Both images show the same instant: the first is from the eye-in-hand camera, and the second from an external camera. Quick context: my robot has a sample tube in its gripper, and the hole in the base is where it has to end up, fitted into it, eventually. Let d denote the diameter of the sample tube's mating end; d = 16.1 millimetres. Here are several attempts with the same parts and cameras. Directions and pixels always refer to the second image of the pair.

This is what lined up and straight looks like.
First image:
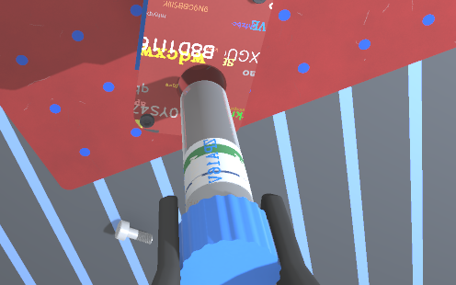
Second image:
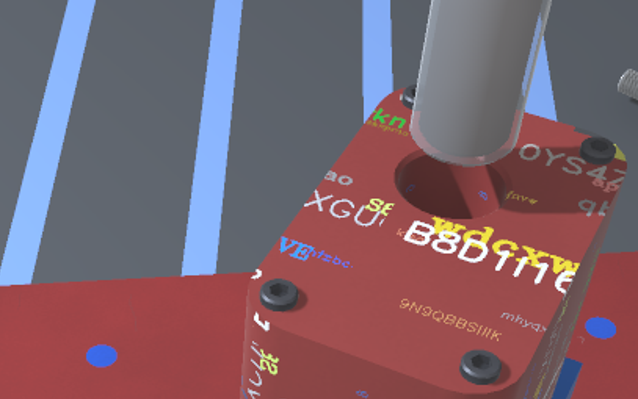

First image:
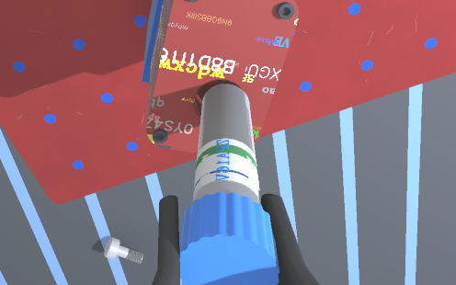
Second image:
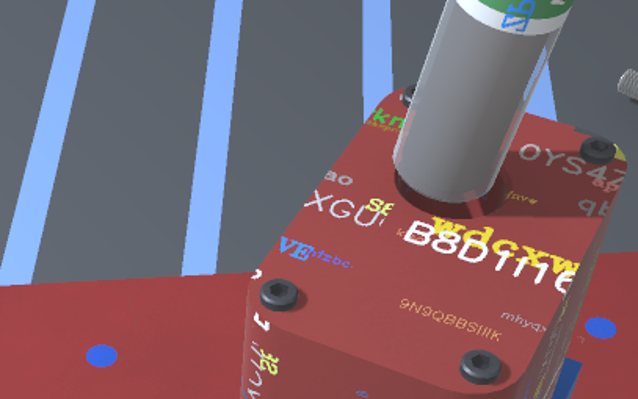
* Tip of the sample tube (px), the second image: (441, 171)
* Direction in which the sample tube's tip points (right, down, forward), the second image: [-0.14, 0.60, 0.79]
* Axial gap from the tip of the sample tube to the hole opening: 2.4 mm

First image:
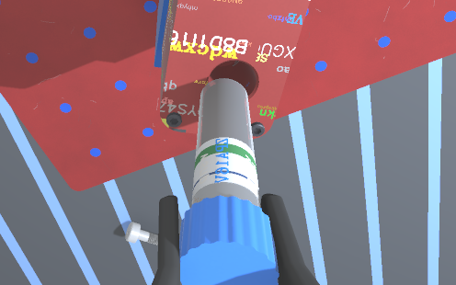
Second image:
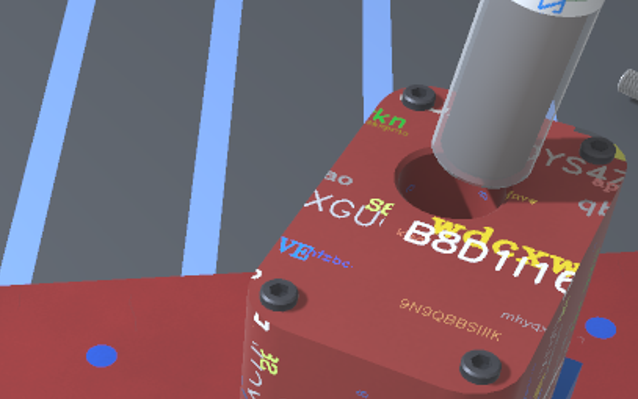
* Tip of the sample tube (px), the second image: (480, 158)
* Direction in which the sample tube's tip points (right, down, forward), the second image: [-0.12, 0.62, 0.77]
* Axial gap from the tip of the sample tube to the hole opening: 2.4 mm

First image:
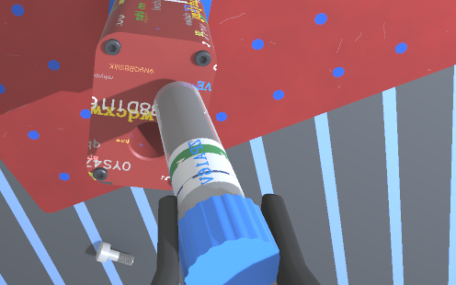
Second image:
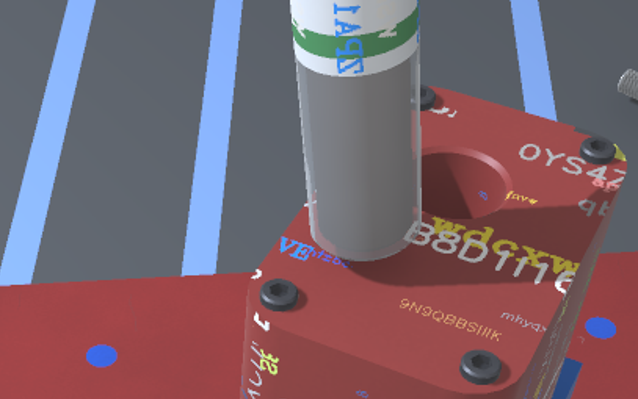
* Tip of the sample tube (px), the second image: (365, 229)
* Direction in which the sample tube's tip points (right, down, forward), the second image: [0.16, 0.68, 0.72]
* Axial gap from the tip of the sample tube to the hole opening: 3.9 mm

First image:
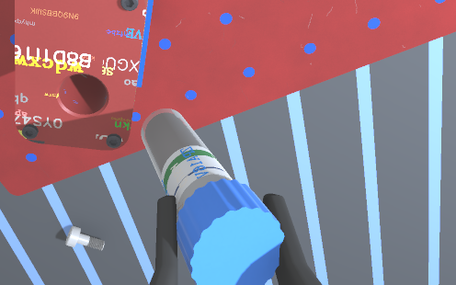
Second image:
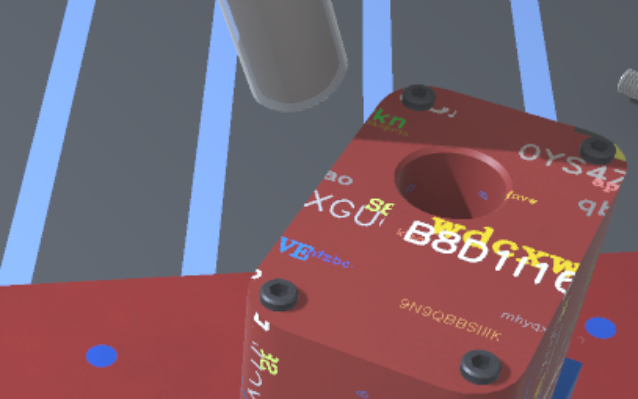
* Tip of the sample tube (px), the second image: (300, 78)
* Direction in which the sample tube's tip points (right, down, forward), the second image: [0.32, 0.50, 0.81]
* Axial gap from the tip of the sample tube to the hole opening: 5.8 mm

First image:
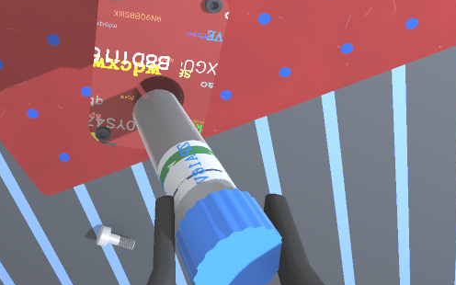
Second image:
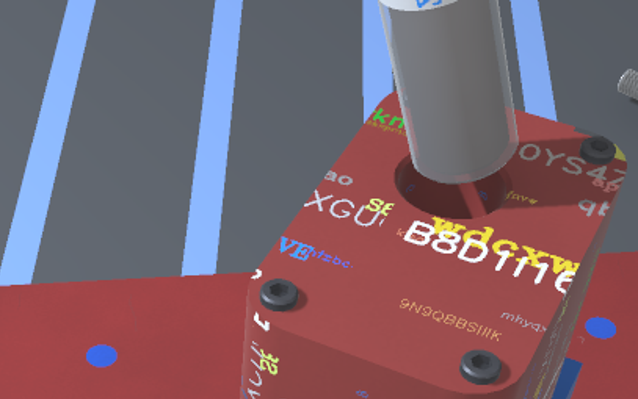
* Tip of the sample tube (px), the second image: (465, 153)
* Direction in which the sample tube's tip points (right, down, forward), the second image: [0.31, 0.65, 0.70]
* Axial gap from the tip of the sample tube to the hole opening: 4.4 mm
